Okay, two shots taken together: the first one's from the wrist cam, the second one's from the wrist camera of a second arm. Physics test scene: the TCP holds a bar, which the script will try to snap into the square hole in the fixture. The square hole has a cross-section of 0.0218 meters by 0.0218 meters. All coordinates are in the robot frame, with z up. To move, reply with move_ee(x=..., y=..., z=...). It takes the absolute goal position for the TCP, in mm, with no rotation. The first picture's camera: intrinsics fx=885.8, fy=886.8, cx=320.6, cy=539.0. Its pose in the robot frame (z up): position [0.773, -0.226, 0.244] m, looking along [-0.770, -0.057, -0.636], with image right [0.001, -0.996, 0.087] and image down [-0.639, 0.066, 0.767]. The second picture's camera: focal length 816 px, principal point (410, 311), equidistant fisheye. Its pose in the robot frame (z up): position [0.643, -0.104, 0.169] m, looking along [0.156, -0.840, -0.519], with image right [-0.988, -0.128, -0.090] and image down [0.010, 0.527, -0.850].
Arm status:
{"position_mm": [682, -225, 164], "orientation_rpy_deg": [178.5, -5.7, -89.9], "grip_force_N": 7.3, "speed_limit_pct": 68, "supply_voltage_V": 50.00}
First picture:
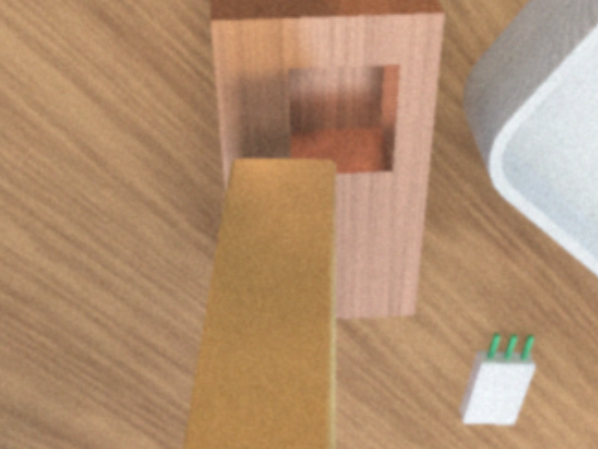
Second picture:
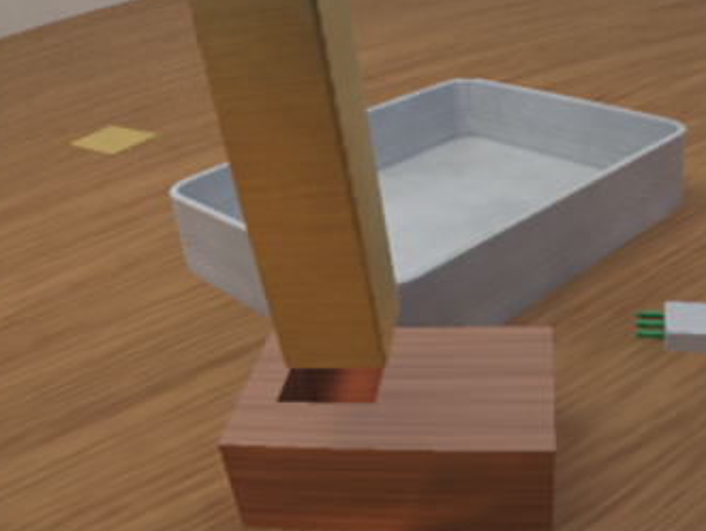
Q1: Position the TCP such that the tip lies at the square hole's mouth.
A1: move_ee(x=689, y=-238, z=145)
